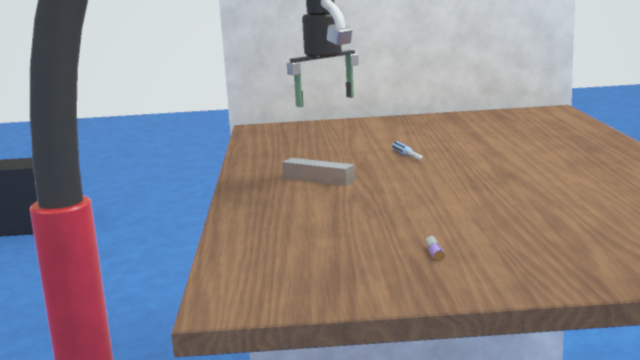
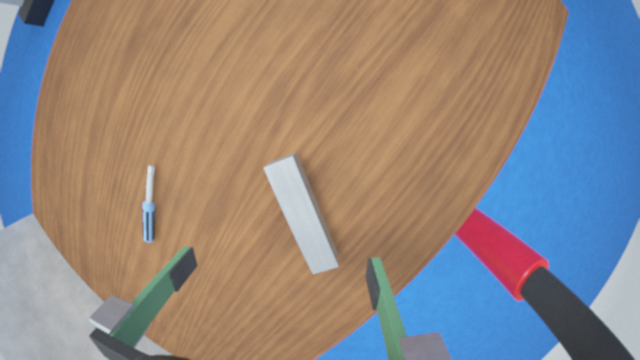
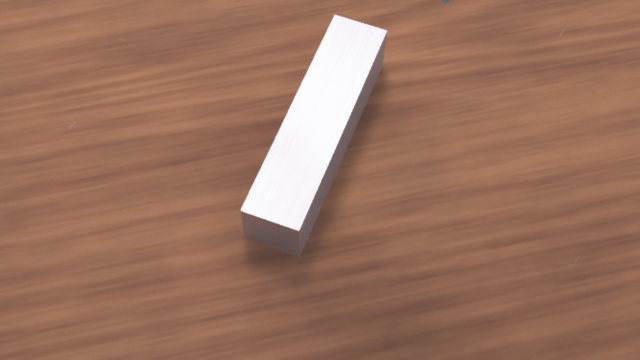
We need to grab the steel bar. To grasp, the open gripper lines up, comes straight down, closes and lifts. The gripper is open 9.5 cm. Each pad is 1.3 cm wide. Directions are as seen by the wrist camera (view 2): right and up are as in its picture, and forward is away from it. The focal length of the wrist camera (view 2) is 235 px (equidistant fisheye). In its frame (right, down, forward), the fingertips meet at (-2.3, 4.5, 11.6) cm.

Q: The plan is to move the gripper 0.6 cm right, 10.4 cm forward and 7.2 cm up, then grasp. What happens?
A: It slips out as the fingers close.
